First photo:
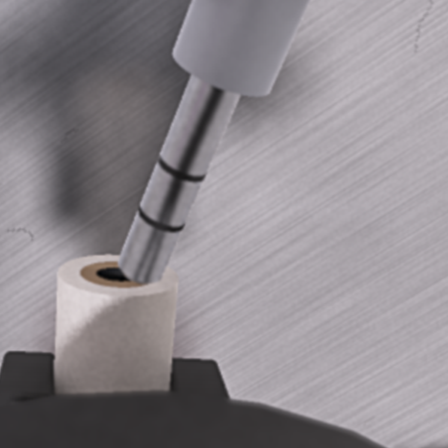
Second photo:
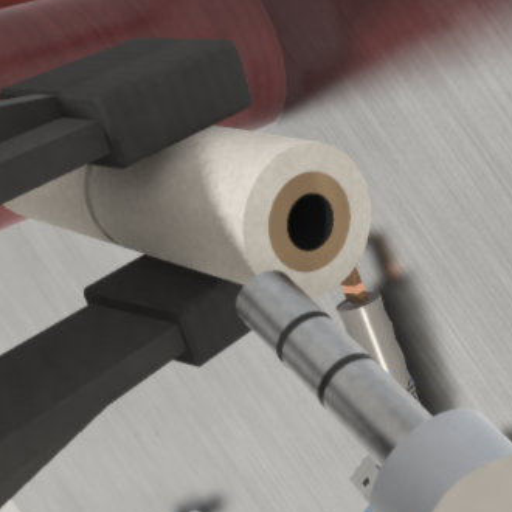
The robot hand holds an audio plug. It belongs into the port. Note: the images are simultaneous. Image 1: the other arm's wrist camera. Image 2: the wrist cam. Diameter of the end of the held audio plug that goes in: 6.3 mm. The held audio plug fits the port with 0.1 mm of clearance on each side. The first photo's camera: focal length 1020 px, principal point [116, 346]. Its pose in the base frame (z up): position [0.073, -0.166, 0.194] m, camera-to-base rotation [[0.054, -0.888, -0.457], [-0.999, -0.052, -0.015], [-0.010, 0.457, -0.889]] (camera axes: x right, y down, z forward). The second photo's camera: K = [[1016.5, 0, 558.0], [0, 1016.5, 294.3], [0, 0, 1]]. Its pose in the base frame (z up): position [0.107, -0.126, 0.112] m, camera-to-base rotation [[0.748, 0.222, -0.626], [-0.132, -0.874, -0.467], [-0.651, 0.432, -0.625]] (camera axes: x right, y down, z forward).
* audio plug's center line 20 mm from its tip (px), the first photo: [191, 144]
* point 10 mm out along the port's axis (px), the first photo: [122, 208]

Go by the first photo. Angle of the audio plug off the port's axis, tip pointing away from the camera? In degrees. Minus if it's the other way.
11

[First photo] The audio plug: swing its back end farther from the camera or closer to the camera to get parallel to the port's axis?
farther
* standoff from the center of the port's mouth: 4 mm
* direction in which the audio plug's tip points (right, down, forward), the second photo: [-0.66, -0.51, 0.55]
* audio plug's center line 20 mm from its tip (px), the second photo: [368, 402]
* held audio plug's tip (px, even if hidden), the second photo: [260, 292]

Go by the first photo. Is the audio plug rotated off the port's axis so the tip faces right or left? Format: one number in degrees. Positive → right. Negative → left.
-16

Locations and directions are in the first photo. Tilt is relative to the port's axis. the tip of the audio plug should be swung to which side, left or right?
right

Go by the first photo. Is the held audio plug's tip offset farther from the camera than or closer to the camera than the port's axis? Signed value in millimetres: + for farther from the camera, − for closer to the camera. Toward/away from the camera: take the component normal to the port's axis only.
-11
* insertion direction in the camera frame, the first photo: [-0.05, 0.91, 0.40]
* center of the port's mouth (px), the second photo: [310, 222]
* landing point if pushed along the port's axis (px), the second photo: [236, 285]
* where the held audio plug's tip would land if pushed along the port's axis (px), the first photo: [136, 302]
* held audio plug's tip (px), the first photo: [137, 274]
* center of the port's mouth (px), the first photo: [118, 274]
